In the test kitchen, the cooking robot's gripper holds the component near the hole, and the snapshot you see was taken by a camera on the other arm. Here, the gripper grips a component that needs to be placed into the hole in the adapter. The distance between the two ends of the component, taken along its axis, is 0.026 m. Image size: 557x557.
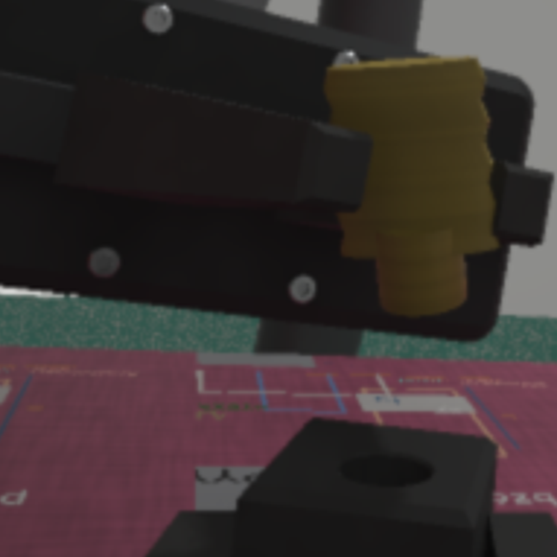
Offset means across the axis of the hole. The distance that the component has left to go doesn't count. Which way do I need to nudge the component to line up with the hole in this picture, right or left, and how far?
Left, 2.9 mm
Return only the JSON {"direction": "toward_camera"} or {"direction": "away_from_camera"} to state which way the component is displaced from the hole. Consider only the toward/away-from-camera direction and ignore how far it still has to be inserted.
{"direction": "away_from_camera"}
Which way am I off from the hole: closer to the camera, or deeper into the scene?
Deeper into the scene.
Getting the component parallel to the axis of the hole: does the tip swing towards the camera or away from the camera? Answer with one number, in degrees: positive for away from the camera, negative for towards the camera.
-9
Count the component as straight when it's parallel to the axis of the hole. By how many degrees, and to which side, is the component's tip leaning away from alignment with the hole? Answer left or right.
9 degrees, right
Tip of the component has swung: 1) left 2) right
2
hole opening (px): [385, 467]
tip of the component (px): [424, 300]
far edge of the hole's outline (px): [387, 452]
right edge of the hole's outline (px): [431, 470]
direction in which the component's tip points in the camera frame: [0.08, 0.99, 0.14]
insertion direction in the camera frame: [-0.07, 1.00, -0.02]
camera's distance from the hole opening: 11.8 cm
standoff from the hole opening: 17.1 mm
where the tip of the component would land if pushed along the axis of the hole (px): [412, 457]
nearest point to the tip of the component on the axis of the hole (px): [397, 305]
